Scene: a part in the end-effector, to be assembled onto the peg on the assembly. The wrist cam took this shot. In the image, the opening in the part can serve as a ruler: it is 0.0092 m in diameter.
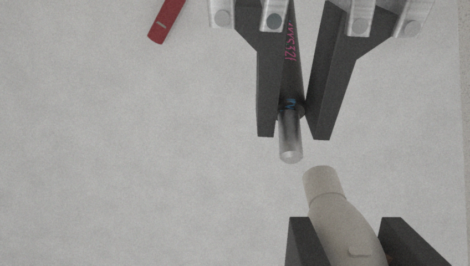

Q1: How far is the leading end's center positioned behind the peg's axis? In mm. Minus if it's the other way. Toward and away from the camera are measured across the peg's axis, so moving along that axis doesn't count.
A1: 8
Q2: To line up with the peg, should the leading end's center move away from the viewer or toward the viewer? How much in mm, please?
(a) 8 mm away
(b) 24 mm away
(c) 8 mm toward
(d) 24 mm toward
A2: c
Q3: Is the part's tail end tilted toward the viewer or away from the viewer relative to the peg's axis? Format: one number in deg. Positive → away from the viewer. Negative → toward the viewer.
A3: -14.1
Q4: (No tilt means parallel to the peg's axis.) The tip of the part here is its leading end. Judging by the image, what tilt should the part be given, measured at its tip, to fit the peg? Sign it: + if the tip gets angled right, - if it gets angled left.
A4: 7.3°
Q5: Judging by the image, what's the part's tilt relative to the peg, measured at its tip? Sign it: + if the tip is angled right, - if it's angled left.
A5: -7.3°
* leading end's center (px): (319, 176)
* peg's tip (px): (291, 160)
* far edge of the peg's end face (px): (292, 164)
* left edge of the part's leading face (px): (301, 179)
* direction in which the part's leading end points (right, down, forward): [-0.02, -0.65, 0.76]
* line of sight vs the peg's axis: 61.4°
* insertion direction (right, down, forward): [0.05, -0.83, 0.56]
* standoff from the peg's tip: 4 mm
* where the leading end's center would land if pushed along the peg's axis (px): (318, 168)
